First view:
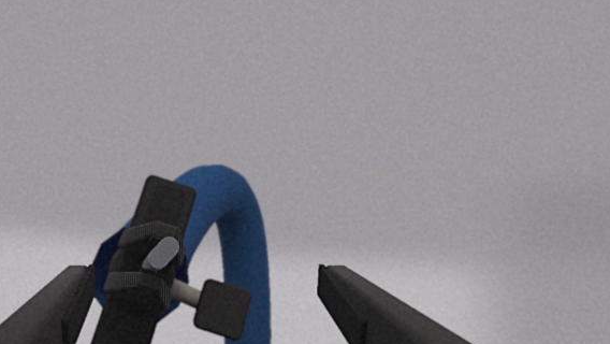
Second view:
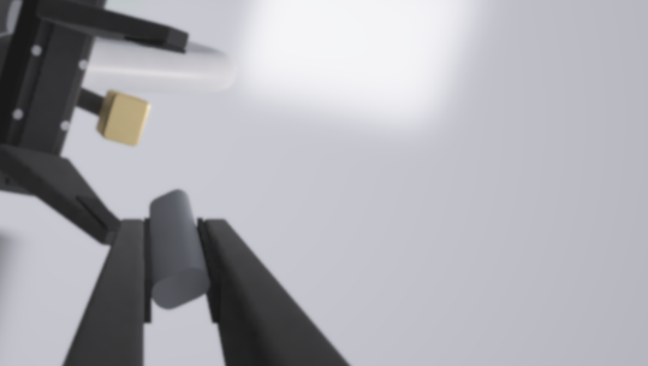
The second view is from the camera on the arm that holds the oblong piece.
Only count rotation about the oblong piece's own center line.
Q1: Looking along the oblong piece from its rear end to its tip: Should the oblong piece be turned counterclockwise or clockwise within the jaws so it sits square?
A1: Clockwise

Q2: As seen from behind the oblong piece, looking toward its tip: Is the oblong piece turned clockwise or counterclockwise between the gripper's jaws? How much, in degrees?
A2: 26 degrees counterclockwise
